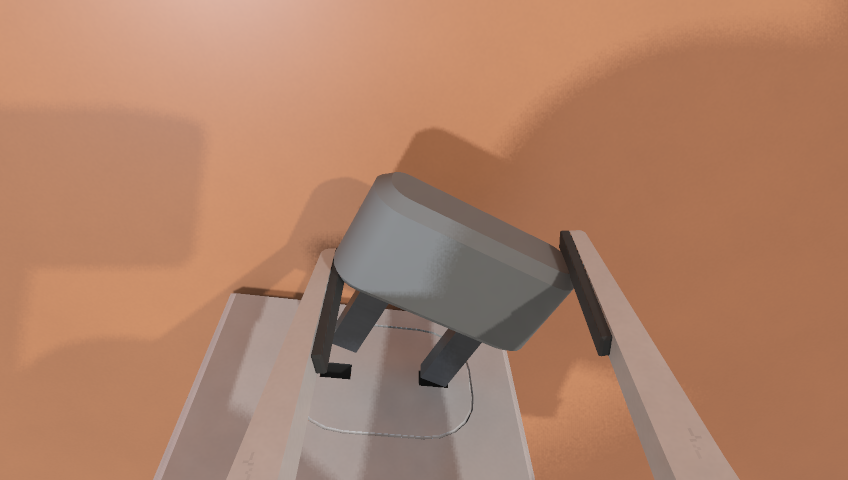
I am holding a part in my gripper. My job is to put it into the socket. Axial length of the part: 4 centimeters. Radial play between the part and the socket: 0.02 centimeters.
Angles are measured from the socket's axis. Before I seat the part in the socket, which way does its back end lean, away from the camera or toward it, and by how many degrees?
Away from the camera, by 3 degrees.
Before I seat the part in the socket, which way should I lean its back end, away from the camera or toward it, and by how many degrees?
Toward the camera, by 3 degrees.
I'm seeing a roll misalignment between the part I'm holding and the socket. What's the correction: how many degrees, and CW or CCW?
2° CCW
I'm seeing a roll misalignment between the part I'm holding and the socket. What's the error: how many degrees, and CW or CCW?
2° CW
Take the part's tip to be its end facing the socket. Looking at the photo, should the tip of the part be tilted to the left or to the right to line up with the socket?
To the right.
